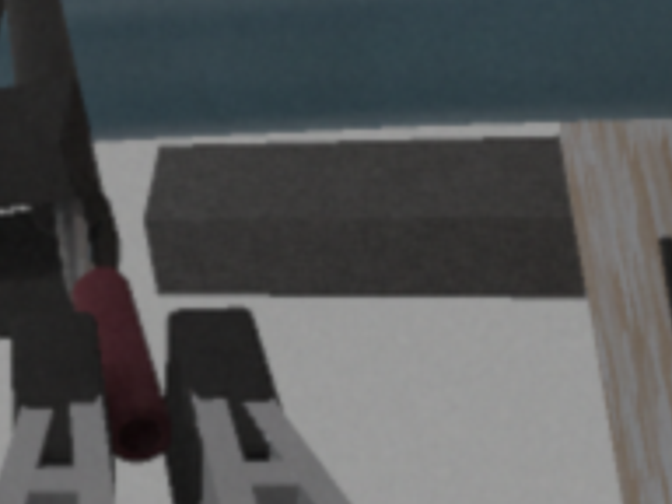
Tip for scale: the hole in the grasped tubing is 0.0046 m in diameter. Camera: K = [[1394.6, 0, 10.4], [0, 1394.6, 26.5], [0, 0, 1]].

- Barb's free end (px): (82, 295)
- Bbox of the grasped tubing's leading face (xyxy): [72, 266, 130, 316]
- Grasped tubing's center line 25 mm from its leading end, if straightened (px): (126, 420)
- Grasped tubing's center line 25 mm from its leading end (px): (135, 419)
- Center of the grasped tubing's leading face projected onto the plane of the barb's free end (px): (101, 290)
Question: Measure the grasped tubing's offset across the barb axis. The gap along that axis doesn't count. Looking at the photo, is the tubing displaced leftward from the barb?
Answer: No
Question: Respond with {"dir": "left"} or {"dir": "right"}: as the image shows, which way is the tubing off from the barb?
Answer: {"dir": "right"}
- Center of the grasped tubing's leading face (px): (101, 291)
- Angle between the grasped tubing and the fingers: 4 deg
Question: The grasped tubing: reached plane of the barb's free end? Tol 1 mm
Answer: Yes
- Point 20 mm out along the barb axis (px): (100, 395)
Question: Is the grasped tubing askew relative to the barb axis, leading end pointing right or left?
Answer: Left
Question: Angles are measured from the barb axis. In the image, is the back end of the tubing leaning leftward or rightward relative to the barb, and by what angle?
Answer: Rightward, 2°
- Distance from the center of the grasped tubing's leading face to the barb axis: 2.4 mm
